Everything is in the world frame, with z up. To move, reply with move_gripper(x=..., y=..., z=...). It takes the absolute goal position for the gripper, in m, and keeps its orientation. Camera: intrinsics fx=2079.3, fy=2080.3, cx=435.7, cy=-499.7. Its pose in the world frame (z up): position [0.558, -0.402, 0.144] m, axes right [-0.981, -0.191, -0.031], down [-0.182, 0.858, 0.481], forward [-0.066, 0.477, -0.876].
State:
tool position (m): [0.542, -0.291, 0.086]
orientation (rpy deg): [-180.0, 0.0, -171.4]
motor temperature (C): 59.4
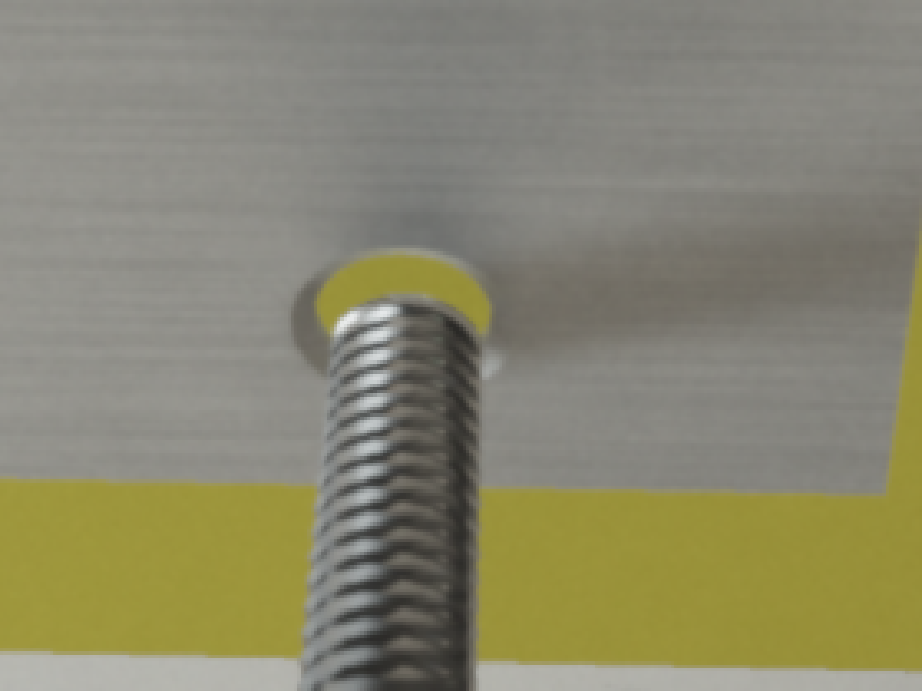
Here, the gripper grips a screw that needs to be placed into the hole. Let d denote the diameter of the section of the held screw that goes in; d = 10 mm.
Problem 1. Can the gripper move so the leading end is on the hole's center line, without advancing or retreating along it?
move_gripper(x=0.542, y=-0.291, z=0.086)
